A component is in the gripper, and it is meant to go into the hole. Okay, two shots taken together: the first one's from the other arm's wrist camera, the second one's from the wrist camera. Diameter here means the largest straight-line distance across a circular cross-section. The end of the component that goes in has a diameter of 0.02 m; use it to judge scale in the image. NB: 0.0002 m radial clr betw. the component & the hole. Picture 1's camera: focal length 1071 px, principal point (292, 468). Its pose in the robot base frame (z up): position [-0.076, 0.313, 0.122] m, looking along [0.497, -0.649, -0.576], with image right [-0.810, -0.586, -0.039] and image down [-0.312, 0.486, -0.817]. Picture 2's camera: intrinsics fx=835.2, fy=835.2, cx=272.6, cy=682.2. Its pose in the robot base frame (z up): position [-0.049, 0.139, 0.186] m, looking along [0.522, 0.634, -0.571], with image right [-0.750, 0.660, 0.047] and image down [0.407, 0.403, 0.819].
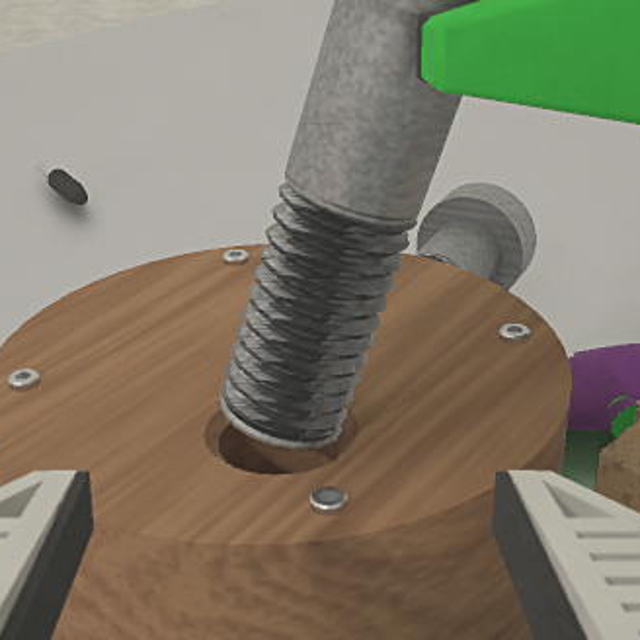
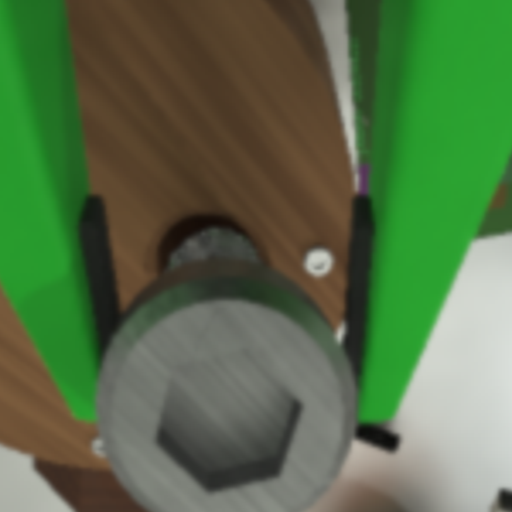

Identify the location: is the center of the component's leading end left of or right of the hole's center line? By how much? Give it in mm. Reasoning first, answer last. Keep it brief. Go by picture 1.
Leading end at (277, 417), hole at (281, 429)
Gap along the axis ≈ 3.5 mm
Pushed straight in, it lands at (278, 436)
Its miss has a component of 2.7 px left
Scale that way ≈ 6.34 px/mm
Offset = 2.7 / 6.34 = 0.4 mm
=> left, 0.4 mm
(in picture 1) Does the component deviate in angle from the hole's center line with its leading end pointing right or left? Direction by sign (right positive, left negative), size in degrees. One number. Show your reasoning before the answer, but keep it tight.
Leading end at (277, 417)
50 mm back along its center line: (382, 99)
If it were straight, that would be at (259, 88)
The difference has a component of 123.5 px right
At about 7.7 px/mm, that's 123.5 / 7.7 = 16.0 mm
Its back end leans asin(16.0 / 50) = 19° that way, so its leading end points left
=> -19
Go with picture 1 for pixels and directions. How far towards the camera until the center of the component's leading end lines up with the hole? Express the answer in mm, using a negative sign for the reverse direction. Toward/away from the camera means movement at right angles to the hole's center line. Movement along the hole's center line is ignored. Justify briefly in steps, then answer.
Picture 1: leading end at (277, 417), hole at (281, 429)
Picture 2: leading end at (217, 286), hole at (208, 273)
Let g be the gap along the axis, d the offset away from picture 1's camera, and s the offset to the right in picture 1
s ≈ -0.4 mm
In picture 1 it looks 1.9 mm out along the axis: 0.84 g + 0.55 d = 1.9
In picture 2 it looks 1.8 mm across the axis (right is positive): -0.99 d + 0.12 s = 1.8
Solving: g = 3.5 mm, d = -1.9 mm
=> -1.9
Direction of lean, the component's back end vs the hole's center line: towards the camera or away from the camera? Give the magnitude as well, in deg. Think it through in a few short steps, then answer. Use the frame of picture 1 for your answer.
If it were straight, the component would be seen about 58° from end-on
It's seen about 61° from end-on
Its back end leans 61 - 58 = 3° away from the camera, so its leading end points towards the camera
=> away, 3 degrees
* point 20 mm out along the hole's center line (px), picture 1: (275, 316)
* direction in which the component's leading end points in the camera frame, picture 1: [-0.28, 0.81, 0.51]
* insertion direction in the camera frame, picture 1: [0.04, 0.82, 0.58]
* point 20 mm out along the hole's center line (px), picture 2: (208, 333)
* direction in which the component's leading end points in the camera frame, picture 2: [-0.07, -0.59, 0.80]
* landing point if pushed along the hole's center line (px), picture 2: (217, 276)
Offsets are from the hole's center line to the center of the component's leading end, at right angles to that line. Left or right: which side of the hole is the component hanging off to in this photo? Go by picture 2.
right
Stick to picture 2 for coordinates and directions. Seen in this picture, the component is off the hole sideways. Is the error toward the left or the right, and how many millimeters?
Toward the right, 1.8 mm
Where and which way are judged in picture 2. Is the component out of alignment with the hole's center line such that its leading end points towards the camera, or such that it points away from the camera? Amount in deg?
away, 19 degrees
